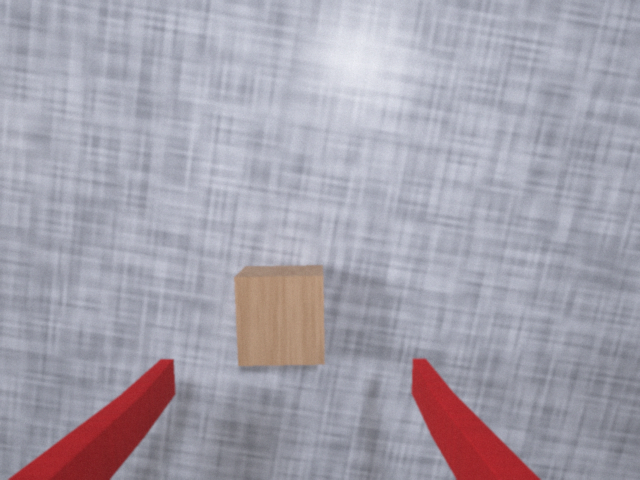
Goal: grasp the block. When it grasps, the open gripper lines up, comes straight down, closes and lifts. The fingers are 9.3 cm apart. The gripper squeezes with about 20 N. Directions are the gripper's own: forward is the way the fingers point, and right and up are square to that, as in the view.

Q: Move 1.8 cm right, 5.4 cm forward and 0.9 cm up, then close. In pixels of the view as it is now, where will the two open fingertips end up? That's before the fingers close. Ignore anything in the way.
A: [246, 310] and [420, 310]

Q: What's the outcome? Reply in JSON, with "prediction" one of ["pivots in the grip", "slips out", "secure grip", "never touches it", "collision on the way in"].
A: {"prediction": "collision on the way in"}
